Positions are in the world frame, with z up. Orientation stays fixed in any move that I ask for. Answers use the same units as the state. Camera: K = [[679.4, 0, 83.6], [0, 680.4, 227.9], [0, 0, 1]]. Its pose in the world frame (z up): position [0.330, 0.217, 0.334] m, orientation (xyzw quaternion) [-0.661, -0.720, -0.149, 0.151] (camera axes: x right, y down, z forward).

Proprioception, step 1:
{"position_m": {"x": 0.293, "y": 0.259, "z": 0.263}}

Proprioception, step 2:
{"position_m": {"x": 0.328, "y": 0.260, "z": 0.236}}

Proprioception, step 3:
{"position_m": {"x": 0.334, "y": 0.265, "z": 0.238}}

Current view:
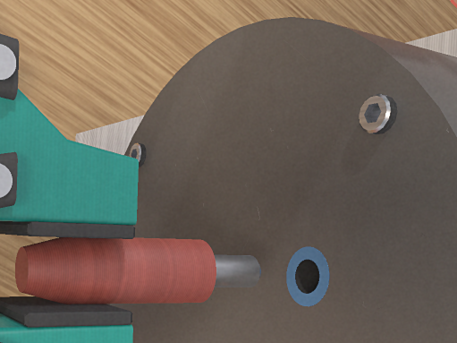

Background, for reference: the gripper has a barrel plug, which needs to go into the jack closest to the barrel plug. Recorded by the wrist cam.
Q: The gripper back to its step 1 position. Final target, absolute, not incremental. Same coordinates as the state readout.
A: {"x": 0.293, "y": 0.259, "z": 0.263}
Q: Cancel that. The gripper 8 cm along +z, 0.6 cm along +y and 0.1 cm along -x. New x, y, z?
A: {"x": 0.333, "y": 0.271, "z": 0.318}
